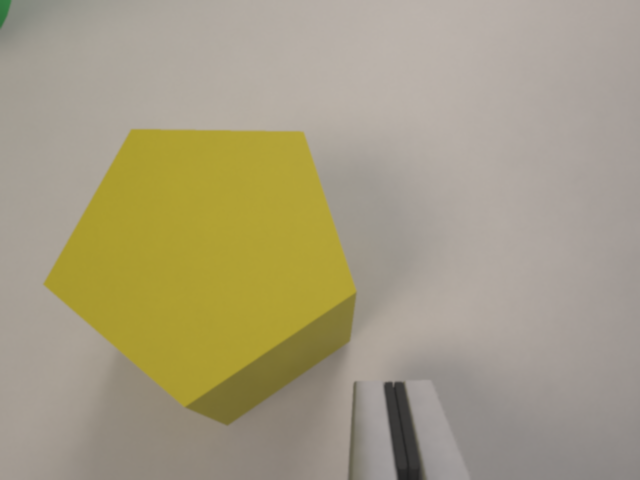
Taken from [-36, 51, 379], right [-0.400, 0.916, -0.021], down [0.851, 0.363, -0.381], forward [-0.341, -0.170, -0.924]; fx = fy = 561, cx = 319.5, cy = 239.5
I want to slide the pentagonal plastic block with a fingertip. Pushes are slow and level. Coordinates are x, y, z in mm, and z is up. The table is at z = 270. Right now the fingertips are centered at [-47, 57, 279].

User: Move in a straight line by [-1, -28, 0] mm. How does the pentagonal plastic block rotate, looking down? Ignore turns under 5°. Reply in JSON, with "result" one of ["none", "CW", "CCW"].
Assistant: {"result": "CW"}

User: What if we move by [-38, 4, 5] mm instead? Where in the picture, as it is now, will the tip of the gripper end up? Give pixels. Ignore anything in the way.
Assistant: [487, 229]

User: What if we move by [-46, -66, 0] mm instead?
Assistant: [183, 91]

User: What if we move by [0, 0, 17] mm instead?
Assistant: [403, 416]
